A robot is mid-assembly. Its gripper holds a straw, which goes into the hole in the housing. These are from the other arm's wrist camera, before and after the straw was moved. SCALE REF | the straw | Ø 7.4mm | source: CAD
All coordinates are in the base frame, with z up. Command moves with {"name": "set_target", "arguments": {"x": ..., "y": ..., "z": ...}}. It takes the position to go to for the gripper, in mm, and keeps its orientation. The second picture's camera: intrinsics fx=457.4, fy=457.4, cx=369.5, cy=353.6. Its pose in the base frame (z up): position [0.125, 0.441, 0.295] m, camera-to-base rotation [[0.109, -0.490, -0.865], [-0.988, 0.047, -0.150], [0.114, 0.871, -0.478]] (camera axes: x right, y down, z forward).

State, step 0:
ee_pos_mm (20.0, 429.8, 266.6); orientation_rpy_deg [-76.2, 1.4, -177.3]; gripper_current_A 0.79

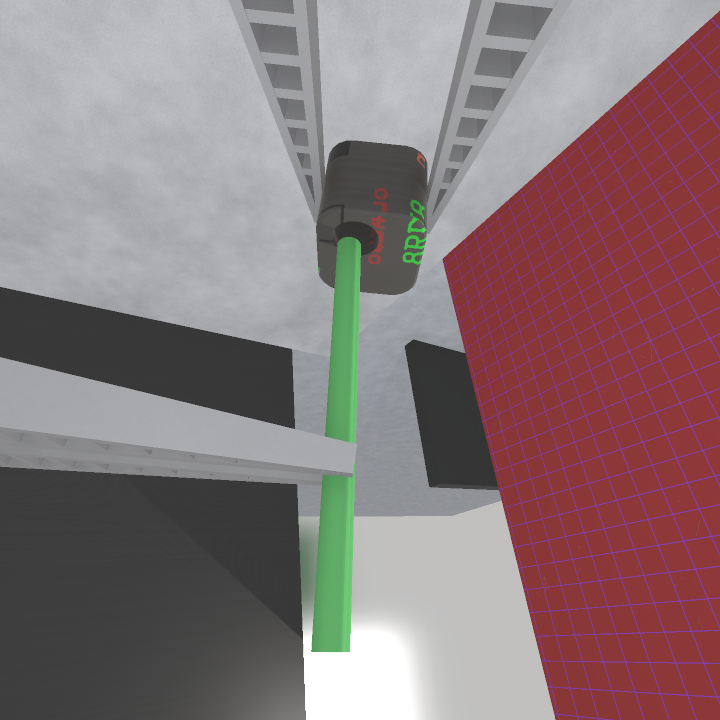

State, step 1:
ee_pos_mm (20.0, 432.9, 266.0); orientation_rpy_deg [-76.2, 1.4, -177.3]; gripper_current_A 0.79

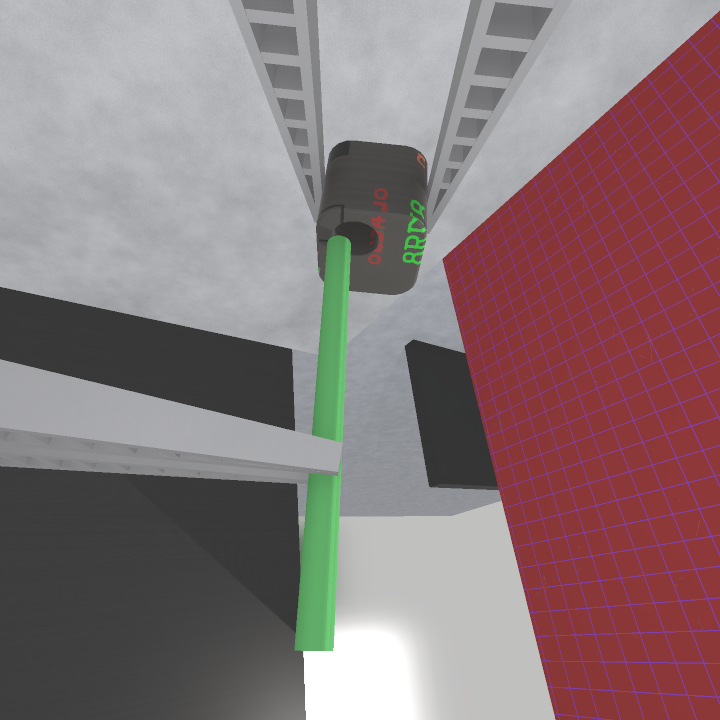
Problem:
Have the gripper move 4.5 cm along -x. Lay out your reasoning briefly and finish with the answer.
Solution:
Now at (20.0, 432.9, 266.0)
Move by (-45.0, 0.0, 0.0)
x: 20.0 - 45.0 = -25.0
y: 432.9 + 0.0 = 432.9
z: 266.0 + 0.0 = 266.0
=> {"name": "set_target", "arguments": {"x": -25.0, "y": 432.9, "z": 266.0}}
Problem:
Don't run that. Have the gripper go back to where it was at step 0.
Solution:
{"name": "set_target", "arguments": {"x": 20.0, "y": 429.8, "z": 266.6}}
